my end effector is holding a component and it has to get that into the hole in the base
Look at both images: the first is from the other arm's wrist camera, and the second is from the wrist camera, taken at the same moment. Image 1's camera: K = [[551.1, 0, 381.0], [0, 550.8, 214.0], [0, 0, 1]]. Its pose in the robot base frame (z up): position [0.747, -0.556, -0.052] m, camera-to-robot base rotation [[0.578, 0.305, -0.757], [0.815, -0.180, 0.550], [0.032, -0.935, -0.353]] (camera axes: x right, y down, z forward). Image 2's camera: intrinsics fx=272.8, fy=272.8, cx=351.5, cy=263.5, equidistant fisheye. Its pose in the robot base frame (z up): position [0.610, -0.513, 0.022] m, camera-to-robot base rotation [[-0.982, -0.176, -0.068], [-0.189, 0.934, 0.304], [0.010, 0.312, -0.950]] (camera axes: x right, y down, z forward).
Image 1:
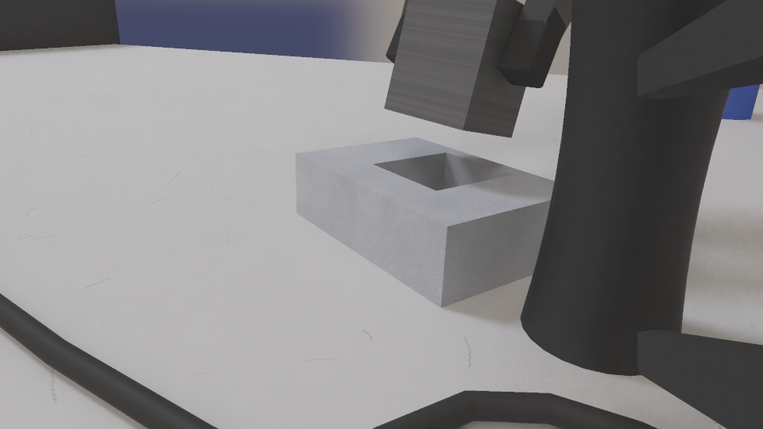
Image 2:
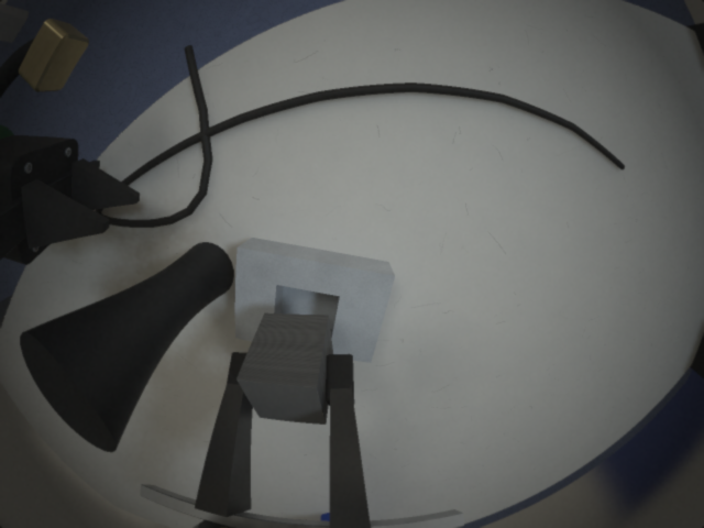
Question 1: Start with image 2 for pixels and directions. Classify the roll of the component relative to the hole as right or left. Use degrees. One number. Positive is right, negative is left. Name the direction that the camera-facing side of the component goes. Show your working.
Across its leading end, its midline runs from (271, 335) to (331, 338)
Matched to the hole, that would run from (270, 331) to (331, 342)
So it's rolled about 13° left
Answer: -13
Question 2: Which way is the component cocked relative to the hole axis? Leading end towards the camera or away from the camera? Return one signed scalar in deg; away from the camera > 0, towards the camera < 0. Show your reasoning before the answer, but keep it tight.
If it were straight, the component would be seen about 35° from end-on
It's seen about 48° from end-on
Its back end leans 48 - 35 = 13° away from the camera, so its leading end points towards the camera
Answer: -13
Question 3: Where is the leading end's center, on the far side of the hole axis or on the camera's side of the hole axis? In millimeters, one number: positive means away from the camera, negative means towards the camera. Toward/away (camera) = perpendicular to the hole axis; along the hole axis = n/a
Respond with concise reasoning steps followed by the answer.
Image 2: leading end at (300, 337), hole at (304, 318)
Image 1: leading end at (448, 123), hole at (441, 169)
Let g be the gap along the axis, d the offset away from image 2's camera, and s the offset to the right in image 2
s ≈ 1.0 mm
In image 2 it looks 9.2 mm out along the axis: 0.52 g + 0.86 d - 0.01 s = 9.2
In image 1 it looks 14.5 mm out along the axis: 0.96 g + 0.15 d + 0.22 s = 14.5
Solving: g = 14.6 mm, d = 1.9 mm
Answer: +1.9
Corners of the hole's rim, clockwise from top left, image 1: (372, 164), (446, 152), (513, 174), (436, 190)
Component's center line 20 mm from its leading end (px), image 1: (465, 59)
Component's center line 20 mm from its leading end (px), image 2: (292, 370)
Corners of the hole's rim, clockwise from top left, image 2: (276, 284), (339, 296), (329, 348), (272, 337)
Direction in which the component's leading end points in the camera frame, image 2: [0.05, -0.51, 0.86]
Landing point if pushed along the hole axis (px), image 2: (305, 322)
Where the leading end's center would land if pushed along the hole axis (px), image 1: (445, 167)
